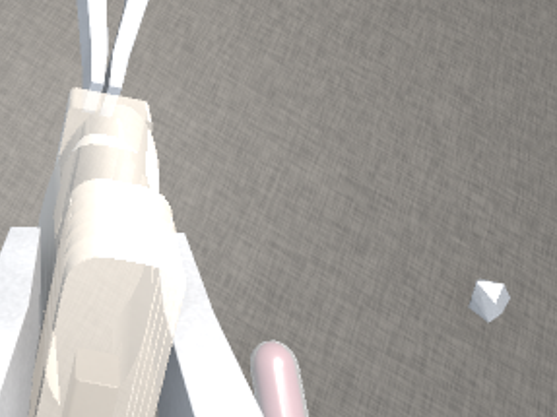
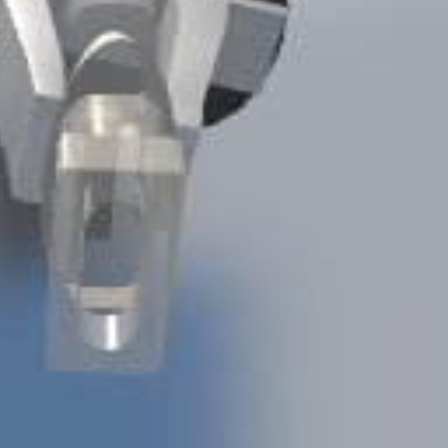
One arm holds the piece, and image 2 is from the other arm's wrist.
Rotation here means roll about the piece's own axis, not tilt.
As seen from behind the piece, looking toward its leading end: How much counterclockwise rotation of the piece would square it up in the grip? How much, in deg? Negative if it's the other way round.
10
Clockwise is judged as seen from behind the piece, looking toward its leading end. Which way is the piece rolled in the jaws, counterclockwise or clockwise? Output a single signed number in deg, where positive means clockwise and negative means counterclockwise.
10
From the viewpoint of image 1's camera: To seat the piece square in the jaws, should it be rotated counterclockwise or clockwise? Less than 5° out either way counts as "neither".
Counterclockwise
